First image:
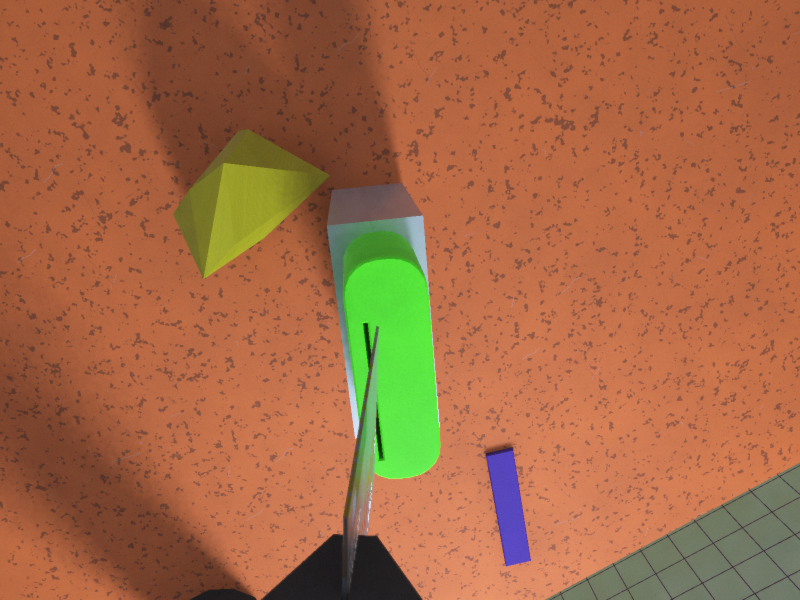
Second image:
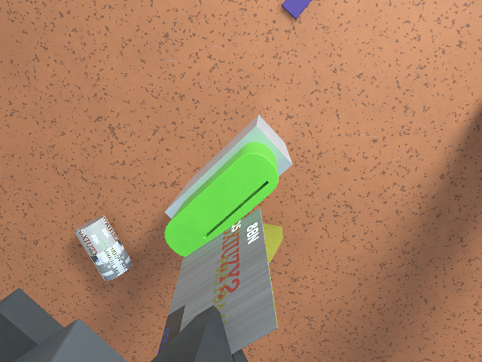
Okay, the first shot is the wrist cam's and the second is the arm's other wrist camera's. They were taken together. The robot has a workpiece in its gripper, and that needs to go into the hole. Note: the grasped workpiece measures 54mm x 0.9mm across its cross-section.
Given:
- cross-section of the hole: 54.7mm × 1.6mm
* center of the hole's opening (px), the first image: (373, 394)
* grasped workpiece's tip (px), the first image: (375, 405)
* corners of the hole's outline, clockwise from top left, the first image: (363, 325), (367, 325), (383, 457), (379, 458)
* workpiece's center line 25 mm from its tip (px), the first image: (369, 449)
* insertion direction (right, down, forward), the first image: [-0.09, -0.33, 0.94]
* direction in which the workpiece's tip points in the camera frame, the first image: [0.02, -0.34, 0.94]
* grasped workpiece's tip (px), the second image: (220, 234)
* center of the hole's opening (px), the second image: (235, 210)
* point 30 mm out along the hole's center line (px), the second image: (230, 230)
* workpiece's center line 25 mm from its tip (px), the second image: (218, 259)
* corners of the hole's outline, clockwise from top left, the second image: (204, 236), (266, 182), (267, 183), (206, 237)
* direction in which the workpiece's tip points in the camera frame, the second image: [-0.01, -0.35, 0.94]
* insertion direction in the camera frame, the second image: [0.07, -0.27, 0.96]
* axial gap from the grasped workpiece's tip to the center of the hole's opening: 23 mm
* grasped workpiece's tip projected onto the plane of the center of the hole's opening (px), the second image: (225, 218)
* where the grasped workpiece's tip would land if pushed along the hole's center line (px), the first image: (372, 373)
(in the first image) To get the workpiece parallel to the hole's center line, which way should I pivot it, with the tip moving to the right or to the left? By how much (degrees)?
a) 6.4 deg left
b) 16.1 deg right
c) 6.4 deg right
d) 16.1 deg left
a
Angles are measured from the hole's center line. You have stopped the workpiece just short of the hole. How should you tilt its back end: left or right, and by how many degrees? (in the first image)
Right, 6.4°
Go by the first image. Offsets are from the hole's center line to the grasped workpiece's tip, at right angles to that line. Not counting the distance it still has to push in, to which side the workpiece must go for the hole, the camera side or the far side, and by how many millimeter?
To the far side, 8 mm.
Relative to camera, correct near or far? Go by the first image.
Far
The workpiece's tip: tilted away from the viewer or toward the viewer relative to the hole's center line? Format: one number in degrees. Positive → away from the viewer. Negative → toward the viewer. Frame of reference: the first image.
-0.1
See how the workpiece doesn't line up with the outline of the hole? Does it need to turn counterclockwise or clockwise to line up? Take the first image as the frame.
counterclockwise
